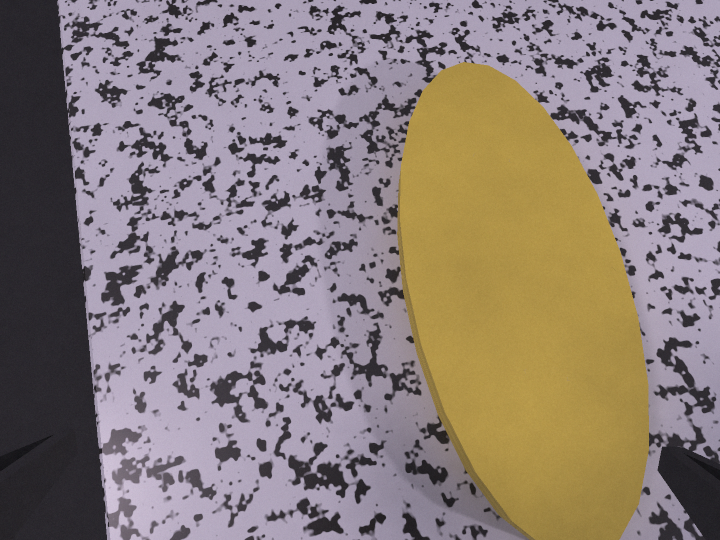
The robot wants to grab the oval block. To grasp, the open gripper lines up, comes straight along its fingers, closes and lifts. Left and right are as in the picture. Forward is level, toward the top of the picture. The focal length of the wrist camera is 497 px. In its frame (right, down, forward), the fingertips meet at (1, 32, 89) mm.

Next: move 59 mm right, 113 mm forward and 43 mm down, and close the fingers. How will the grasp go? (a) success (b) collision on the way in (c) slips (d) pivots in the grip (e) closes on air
e

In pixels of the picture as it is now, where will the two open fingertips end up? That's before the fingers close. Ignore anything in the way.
(384, 93) and (694, 99)

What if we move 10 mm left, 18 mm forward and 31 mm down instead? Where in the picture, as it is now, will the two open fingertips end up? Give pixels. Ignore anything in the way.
(120, 367) and (534, 378)

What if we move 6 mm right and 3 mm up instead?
(98, 440) and (703, 458)

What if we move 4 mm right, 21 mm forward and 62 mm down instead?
(208, 376) and (545, 385)

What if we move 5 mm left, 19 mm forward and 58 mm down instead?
(177, 381) and (523, 390)
